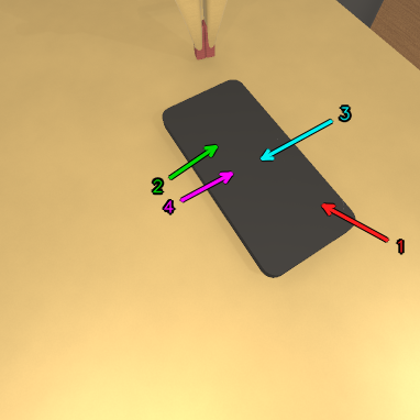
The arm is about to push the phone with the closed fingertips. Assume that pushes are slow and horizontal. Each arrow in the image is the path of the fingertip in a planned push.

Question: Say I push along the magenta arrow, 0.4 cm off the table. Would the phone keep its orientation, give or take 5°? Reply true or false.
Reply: true
